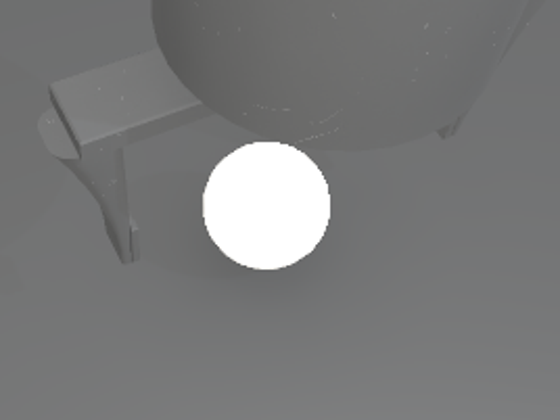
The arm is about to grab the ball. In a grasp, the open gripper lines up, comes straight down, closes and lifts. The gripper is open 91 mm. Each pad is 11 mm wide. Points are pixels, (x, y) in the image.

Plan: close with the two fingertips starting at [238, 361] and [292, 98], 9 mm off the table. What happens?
It's held firmly, and lifts cleanly.
